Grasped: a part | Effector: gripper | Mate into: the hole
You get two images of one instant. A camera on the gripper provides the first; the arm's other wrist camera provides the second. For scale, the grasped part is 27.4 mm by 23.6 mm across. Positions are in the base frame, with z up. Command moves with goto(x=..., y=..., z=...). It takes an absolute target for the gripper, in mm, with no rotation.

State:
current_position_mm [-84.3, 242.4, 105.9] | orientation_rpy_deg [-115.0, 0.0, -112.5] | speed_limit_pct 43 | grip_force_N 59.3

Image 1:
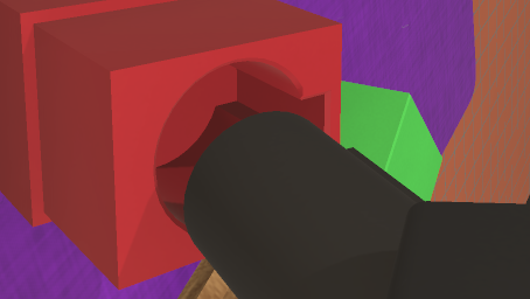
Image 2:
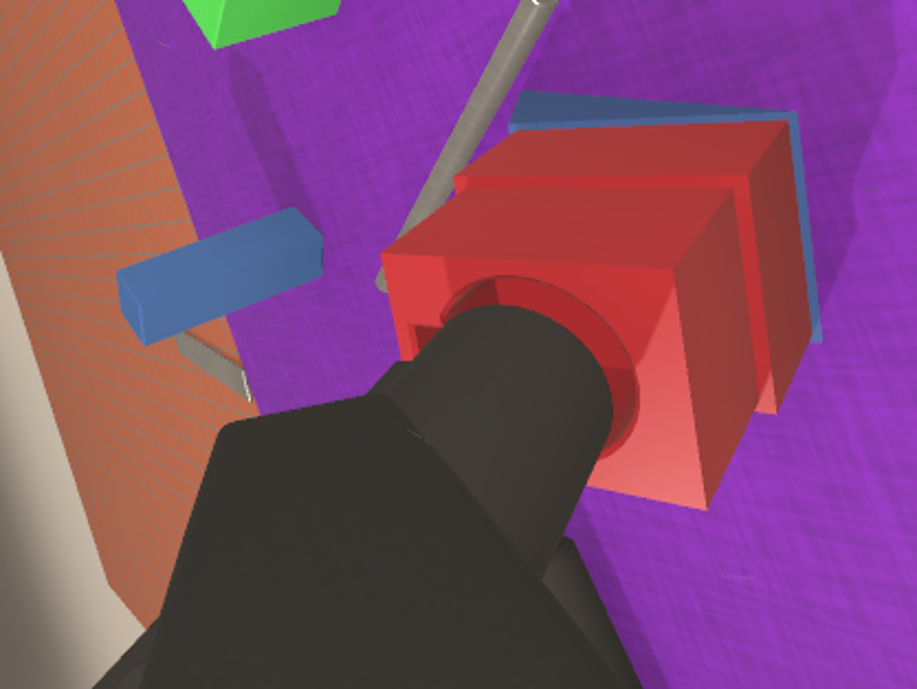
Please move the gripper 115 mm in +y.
goto(x=-84.3, y=357.4, z=105.9)
